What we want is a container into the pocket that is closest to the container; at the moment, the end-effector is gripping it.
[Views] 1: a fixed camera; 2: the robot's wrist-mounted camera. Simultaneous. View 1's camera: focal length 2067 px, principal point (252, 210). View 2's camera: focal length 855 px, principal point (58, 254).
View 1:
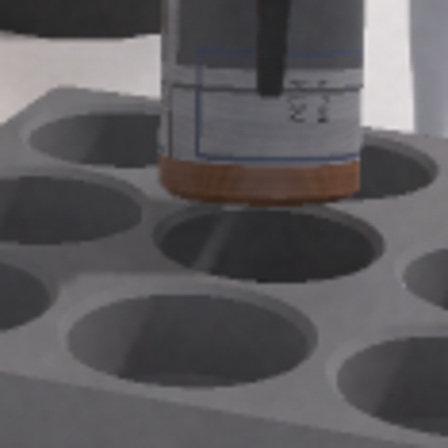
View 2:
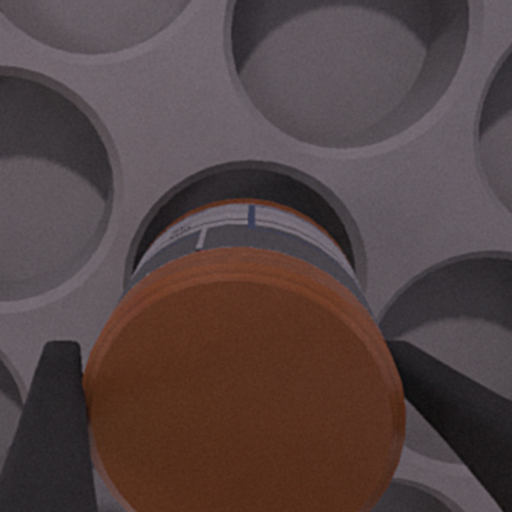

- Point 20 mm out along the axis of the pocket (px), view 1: (273, 152)
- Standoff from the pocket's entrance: 9.5 mm
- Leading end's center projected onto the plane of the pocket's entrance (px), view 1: (257, 234)
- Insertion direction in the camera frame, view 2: [0.00, -0.22, 0.98]
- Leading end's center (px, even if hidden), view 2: (242, 305)
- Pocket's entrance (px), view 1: (268, 238)
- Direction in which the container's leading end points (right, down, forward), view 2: [0.22, -0.22, 0.95]
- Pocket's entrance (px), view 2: (245, 282)
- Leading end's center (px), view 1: (259, 194)
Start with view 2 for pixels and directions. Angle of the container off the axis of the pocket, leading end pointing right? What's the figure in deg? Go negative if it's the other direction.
+13
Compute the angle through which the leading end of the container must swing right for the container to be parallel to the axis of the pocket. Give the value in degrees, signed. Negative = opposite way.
-13
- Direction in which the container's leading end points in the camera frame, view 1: [-0.03, 0.99, 0.14]
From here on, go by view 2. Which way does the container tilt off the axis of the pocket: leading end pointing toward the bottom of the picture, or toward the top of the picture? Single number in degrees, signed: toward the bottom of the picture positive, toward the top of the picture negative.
0
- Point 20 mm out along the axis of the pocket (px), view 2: (268, 308)
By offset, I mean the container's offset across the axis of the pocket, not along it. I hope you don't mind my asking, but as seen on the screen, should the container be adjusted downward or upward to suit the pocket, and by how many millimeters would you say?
Upward, 2.4 mm
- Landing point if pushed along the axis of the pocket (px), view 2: (232, 293)
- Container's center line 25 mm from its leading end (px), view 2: (240, 345)
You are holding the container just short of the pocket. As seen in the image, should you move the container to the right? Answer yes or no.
Yes
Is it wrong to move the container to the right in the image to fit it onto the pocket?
No
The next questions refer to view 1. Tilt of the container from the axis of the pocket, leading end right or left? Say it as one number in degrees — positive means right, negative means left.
+1
